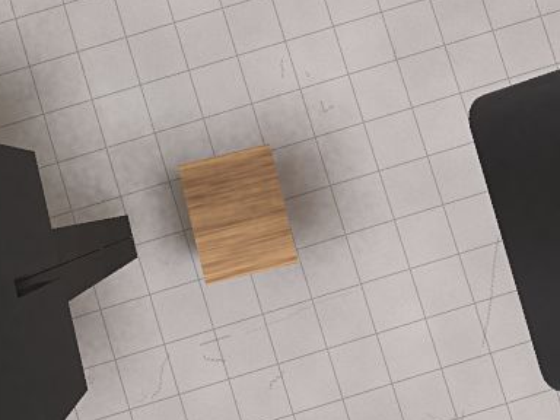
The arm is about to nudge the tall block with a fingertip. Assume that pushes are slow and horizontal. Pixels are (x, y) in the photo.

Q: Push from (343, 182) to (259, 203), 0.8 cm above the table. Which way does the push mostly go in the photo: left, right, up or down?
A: left

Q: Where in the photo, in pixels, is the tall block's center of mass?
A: (237, 210)

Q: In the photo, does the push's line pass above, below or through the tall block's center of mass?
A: Through it

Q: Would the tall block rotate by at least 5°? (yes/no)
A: no
